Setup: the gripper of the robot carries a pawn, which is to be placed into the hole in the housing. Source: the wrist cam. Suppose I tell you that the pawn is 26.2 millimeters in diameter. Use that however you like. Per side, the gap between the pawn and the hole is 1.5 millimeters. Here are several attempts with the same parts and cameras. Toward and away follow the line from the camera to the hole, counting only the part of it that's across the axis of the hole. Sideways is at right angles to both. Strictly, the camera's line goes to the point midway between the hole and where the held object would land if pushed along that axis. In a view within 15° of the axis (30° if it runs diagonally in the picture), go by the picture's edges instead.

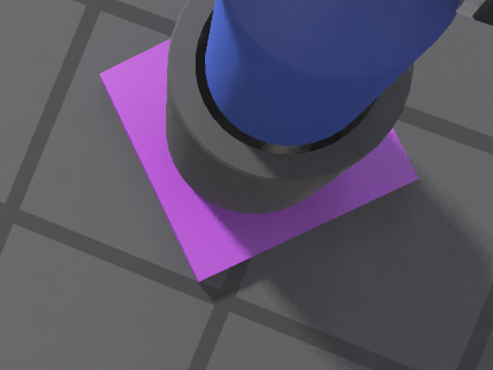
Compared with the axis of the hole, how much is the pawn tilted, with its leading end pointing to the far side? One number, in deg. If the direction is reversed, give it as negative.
0

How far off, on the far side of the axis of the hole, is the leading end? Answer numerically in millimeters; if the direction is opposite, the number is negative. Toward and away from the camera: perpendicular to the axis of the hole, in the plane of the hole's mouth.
-0.6

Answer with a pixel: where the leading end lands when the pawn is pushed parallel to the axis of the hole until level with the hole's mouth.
(288, 65)

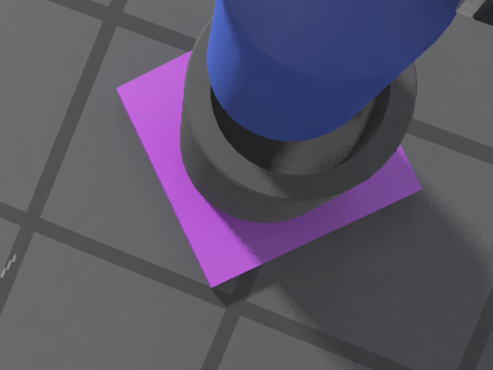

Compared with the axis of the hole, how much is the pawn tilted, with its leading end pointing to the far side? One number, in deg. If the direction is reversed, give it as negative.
0

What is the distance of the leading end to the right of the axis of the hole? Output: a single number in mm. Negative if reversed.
-3.4

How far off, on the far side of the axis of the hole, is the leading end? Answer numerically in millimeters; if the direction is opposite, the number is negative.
0.6

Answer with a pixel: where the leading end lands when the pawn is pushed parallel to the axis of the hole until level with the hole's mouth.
(283, 74)

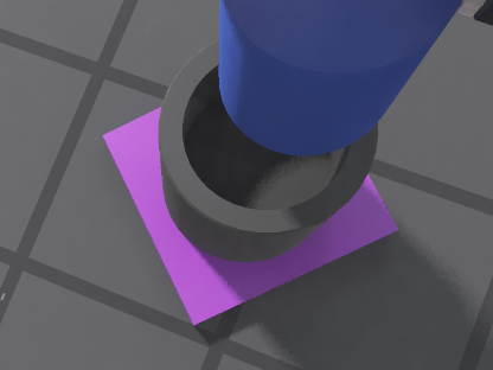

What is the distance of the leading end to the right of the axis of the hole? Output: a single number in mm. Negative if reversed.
2.3

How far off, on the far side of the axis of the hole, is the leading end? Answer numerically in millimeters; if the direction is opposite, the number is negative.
4.8

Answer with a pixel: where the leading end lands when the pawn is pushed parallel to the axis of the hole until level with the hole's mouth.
(289, 108)
